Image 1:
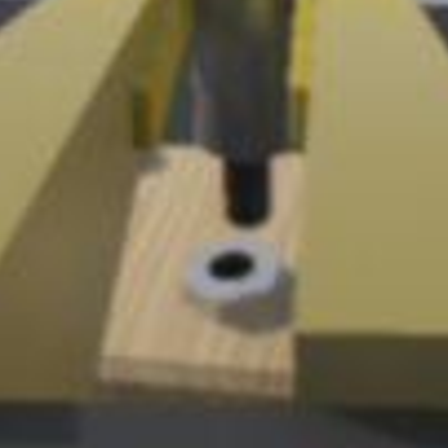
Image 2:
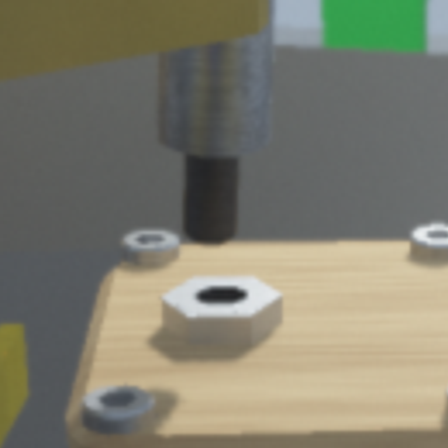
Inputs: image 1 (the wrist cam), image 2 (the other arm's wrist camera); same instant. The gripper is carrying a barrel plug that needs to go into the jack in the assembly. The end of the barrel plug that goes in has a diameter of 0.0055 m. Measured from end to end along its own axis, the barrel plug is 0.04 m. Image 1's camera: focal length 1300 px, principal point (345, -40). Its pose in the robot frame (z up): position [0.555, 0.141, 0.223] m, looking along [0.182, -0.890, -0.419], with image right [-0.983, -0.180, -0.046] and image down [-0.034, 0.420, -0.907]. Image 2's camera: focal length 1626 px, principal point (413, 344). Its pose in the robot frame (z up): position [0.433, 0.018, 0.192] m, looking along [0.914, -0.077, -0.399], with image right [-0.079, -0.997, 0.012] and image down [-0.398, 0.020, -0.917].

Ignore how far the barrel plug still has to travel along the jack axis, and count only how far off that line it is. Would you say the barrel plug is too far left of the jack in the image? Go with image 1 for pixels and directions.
No
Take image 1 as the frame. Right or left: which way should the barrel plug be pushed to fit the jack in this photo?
It should be pushed to the left.
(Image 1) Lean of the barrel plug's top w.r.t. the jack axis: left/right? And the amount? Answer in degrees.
4° right
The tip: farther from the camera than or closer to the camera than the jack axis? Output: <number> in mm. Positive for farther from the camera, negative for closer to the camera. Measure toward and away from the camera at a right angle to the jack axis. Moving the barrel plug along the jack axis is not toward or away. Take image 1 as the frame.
-1.7
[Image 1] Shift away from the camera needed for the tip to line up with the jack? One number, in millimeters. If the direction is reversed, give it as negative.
+1.7
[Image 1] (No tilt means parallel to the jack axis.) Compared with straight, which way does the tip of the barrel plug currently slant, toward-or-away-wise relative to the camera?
Toward the camera
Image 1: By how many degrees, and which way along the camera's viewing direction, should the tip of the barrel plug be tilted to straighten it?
2° away from the camera
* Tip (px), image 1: (247, 220)
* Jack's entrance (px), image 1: (231, 266)
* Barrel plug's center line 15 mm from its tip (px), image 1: (247, 103)
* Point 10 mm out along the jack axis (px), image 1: (224, 195)
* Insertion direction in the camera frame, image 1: [0.05, 0.91, 0.42]
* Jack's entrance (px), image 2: (221, 295)
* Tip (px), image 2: (209, 239)
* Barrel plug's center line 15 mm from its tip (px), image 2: (213, 98)
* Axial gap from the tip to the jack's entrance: 7.3 mm
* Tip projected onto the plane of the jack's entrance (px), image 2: (212, 305)
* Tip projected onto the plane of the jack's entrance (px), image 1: (252, 273)
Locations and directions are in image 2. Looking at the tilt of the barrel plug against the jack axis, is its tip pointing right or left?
Left
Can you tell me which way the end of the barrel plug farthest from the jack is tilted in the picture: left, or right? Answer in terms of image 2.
Right
